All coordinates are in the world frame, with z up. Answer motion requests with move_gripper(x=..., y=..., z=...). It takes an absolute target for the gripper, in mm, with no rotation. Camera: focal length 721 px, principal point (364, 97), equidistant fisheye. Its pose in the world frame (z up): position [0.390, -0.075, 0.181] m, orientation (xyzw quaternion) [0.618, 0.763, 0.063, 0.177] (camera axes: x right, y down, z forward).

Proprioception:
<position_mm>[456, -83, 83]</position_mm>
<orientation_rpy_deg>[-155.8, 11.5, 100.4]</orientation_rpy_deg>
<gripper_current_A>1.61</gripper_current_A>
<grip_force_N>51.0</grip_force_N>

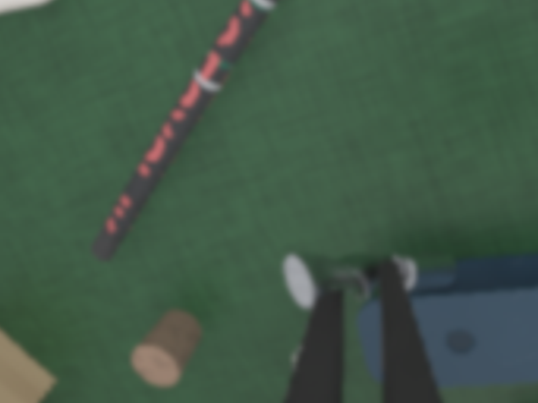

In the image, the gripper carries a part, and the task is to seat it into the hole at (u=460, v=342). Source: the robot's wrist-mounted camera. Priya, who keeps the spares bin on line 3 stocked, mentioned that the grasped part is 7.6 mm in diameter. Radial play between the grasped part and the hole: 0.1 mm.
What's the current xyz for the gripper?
[456, -83, 83]
